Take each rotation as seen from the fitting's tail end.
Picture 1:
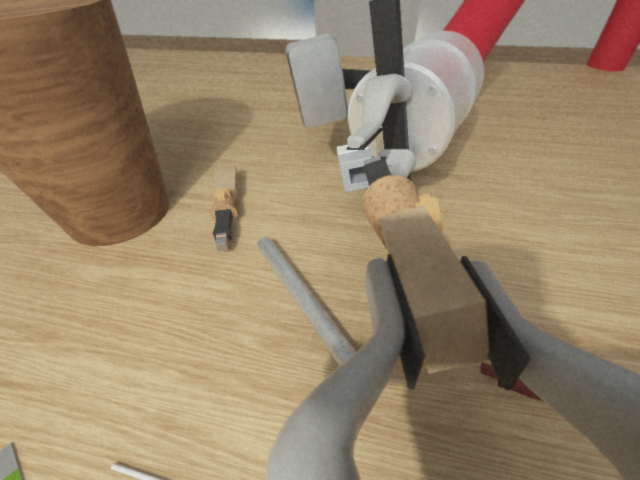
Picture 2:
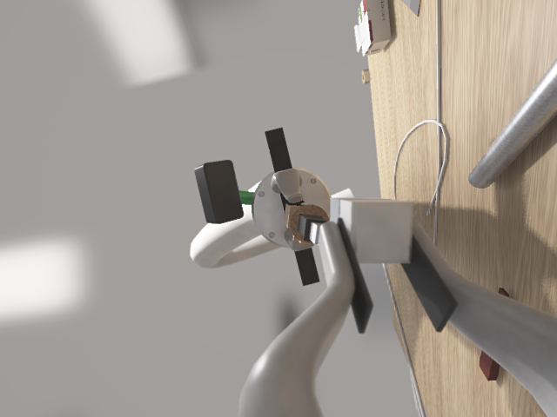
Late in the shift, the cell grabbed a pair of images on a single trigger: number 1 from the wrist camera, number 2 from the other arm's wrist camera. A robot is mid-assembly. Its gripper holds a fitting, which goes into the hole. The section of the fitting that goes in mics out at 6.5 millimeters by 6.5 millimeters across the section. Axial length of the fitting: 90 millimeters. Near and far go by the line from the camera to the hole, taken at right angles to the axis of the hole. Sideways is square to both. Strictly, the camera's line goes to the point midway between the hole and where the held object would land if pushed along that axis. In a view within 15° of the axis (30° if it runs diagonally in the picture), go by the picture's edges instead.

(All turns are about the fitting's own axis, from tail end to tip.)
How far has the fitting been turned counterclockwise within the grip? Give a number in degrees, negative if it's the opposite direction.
+20.9

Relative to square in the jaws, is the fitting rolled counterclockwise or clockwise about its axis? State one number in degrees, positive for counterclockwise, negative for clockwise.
+20.9
